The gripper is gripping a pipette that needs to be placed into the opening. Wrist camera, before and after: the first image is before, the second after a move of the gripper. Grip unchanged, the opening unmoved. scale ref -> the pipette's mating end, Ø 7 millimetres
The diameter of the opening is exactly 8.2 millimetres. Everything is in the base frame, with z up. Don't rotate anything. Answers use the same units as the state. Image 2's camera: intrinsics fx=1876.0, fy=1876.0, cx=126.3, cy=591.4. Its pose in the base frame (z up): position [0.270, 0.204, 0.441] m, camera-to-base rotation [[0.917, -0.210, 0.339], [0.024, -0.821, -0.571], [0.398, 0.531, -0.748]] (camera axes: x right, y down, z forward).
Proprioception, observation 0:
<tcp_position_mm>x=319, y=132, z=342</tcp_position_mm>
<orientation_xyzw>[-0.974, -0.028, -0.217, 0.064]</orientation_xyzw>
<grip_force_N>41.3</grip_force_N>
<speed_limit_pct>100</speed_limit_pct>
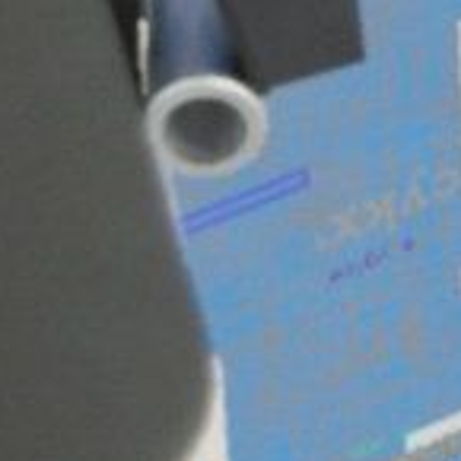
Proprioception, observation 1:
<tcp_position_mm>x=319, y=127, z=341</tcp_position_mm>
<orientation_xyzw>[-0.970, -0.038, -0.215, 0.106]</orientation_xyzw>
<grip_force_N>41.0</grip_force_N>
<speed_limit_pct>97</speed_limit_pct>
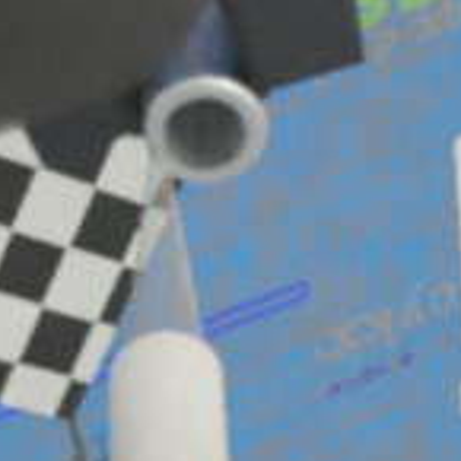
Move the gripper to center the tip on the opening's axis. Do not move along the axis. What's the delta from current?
x=4, y=-1, z=2
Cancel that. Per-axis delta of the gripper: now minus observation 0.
x=0, y=-5, z=-1
